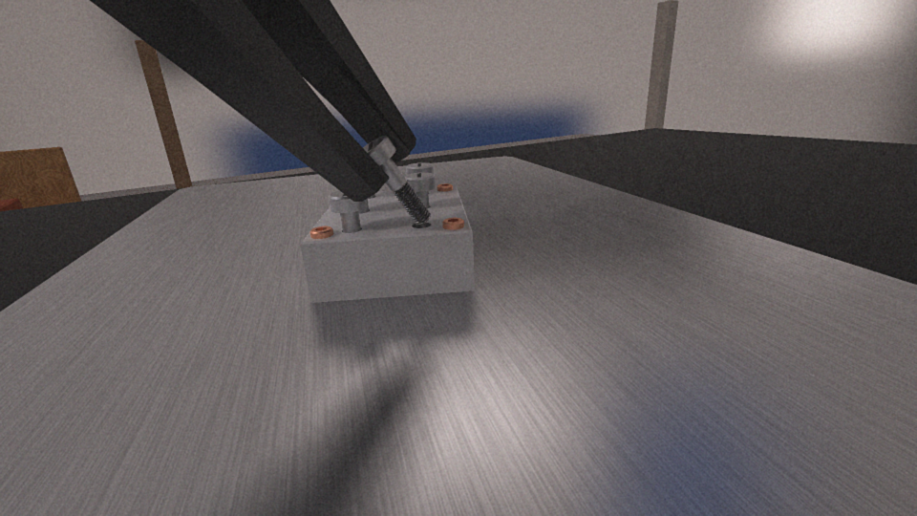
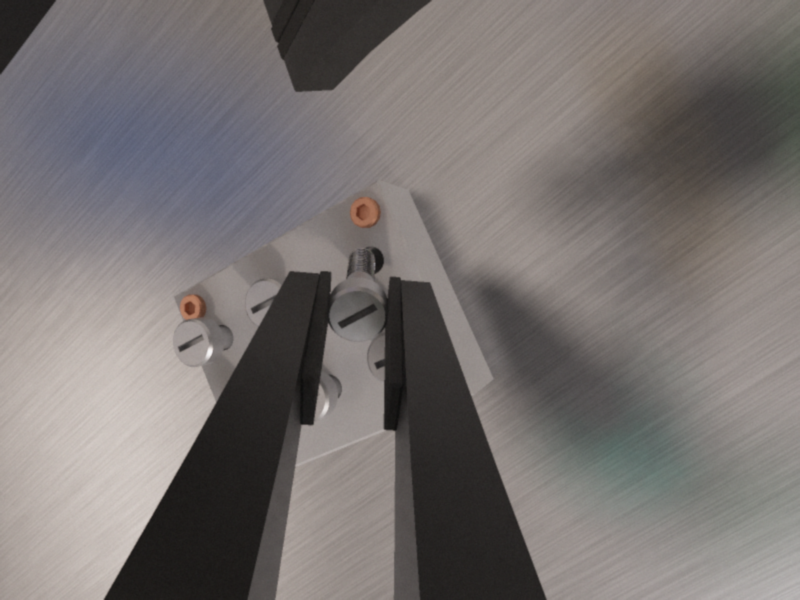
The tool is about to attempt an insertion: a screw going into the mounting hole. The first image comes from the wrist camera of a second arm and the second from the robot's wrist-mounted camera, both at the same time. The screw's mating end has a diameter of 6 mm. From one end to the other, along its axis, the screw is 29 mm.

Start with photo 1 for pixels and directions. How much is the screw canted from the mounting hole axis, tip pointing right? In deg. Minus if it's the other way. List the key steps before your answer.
Tip at (423, 219)
20 mm back along its center line: (387, 170)
If it were straight, that would be at (419, 157)
The difference has a component of 31.9 px left
At about 3.28 px/mm, that's 31.9 / 3.28 = 9.7 mm
Its tail end leans asin(9.7 / 20) = 29° that way, so its tip points right
Final answer: +29
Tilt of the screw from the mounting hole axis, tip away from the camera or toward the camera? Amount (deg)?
Away, 10°
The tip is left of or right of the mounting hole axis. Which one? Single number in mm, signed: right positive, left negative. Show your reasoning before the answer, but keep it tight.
Tip at (423, 219), mounting hole at (421, 225)
Gap along the axis ≈ 1.5 mm
Pushed straight in, it lands at (424, 223)
Its miss has a component of 2.7 px right
Scale that way ≈ 3.08 px/mm
Offset = 2.7 / 3.08 = 0.9 mm
Final answer: +0.9
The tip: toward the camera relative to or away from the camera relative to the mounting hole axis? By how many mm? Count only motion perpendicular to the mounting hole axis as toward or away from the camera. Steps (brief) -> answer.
Photo 1: tip at (423, 219), mounting hole at (421, 225)
Photo 2: tip at (361, 259), mounting hole at (371, 260)
Let g be the gap along the axis, d the offset away from photo 1's camera, and s the offset to the right in photo 1
s ≈ 0.9 mm
In photo 1 it looks 1.8 mm out along the axis: 0.96 g + 0.3 d = 1.8
In photo 2 it looks 2.0 mm out along the axis: 0.39 g + 0.82 d + 0.42 s = 2.0
Solving: g = 1.5 mm, d = 1.3 mm
Final answer: Away, 1.3 mm
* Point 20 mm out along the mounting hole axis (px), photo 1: (416, 163)
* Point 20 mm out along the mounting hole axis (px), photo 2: (330, 260)
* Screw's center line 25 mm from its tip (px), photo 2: (358, 307)
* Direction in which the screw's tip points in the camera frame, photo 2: [-0.03, -0.42, 0.91]
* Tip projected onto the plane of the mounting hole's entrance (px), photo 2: (364, 259)
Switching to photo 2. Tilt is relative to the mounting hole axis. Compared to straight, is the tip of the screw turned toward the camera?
No
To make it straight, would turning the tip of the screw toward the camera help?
Yes
